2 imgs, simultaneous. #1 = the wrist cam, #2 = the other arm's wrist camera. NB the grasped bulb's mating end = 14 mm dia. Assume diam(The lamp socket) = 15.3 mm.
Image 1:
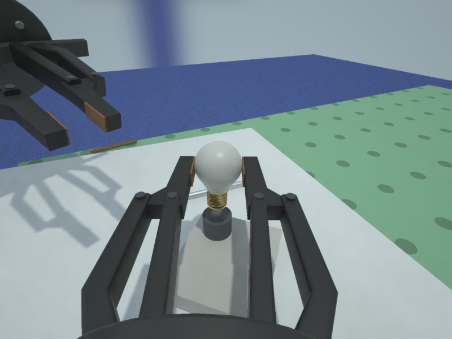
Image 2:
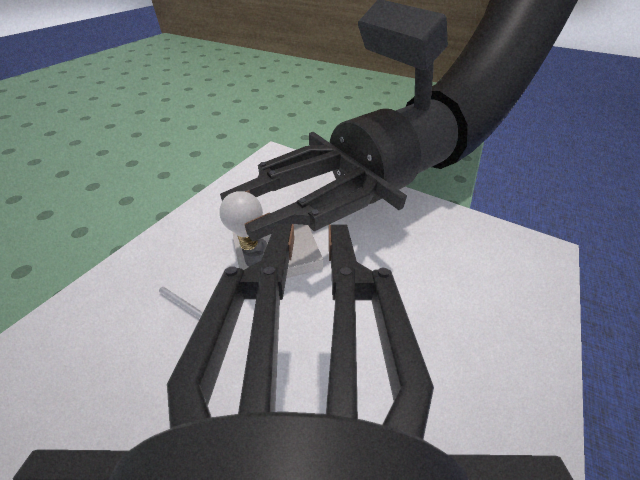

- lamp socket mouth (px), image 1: (217, 214)
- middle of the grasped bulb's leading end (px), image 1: (216, 203)
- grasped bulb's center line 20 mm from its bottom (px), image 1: (217, 179)
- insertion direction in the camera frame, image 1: [0.00, 0.84, 0.54]
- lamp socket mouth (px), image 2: (254, 246)
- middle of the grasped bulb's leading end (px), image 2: (249, 243)
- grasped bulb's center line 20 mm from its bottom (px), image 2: (244, 224)
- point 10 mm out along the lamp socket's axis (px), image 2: (252, 238)
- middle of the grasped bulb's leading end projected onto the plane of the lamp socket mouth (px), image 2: (250, 249)
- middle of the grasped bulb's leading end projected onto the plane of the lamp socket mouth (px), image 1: (216, 210)
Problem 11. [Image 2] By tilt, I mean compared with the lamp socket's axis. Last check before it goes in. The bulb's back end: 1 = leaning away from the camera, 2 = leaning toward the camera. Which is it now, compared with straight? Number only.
1
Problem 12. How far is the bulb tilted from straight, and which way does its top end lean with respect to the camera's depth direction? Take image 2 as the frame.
3 degrees, top end away from the camera
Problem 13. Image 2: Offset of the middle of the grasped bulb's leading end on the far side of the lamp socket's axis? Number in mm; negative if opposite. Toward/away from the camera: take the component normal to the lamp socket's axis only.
-1.5
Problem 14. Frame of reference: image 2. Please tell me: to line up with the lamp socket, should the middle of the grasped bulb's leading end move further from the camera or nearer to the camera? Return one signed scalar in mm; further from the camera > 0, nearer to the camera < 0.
+1.5
